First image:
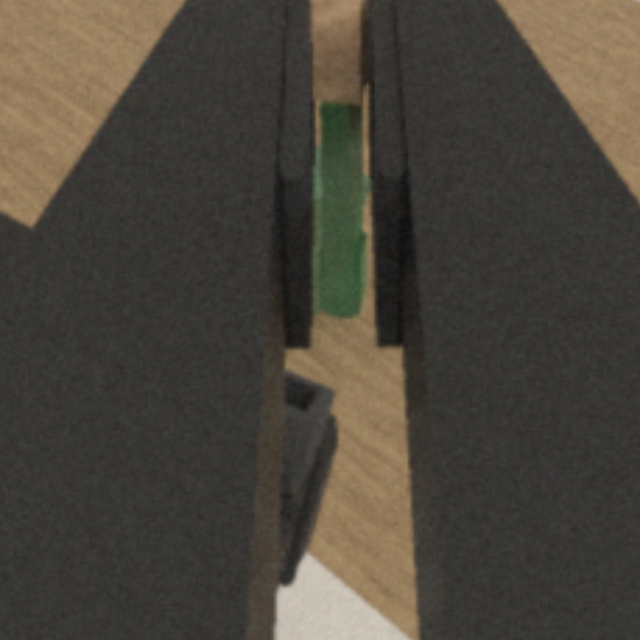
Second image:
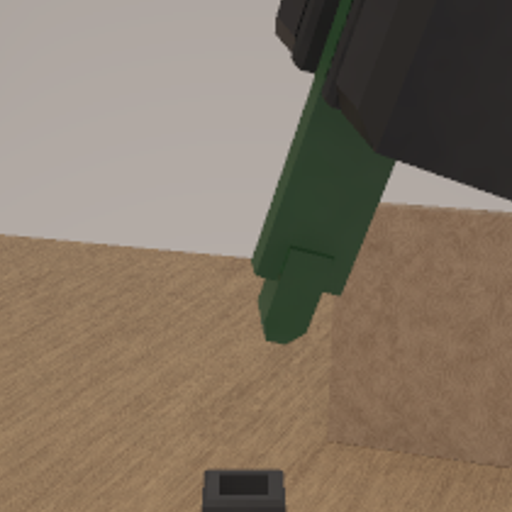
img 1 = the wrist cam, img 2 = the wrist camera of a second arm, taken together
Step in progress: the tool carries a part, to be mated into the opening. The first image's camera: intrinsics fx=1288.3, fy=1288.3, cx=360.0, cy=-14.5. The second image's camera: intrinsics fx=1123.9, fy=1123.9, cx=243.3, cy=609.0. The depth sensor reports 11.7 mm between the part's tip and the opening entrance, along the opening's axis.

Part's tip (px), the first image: [344, 311]
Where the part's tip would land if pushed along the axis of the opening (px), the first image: [311, 417]
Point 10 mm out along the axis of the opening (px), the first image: [320, 303]
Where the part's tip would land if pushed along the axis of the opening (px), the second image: [272, 470]
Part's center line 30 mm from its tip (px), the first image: [341, 36]
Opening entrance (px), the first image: [293, 392]

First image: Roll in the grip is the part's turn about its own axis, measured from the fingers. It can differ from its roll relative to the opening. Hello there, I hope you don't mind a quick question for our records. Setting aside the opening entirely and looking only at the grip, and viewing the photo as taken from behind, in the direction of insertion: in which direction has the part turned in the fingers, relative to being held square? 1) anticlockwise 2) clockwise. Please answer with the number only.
2

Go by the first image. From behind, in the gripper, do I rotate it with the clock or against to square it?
against
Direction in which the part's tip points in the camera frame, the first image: [0.00, 0.85, 0.52]
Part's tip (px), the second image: [273, 337]

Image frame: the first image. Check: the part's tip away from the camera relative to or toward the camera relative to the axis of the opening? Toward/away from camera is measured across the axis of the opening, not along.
Toward
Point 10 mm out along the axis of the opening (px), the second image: [243, 368]
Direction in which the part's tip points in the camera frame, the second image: [-0.31, 0.71, 0.63]
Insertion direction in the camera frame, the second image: [0.00, 0.85, 0.52]
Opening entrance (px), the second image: [243, 484]

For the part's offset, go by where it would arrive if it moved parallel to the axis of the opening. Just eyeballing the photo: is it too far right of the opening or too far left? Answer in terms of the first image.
It's too far right.

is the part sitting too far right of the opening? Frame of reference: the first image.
yes

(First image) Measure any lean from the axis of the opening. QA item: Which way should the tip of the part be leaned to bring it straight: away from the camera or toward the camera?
The tip should be leaned 16° toward the camera.

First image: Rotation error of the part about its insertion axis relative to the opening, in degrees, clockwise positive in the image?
-10

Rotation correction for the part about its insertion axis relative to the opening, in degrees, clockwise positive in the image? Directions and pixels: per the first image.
+10
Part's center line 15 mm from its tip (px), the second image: [341, 157]

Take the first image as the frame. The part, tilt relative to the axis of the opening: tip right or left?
Right

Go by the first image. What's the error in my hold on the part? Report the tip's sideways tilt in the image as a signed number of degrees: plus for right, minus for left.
13°
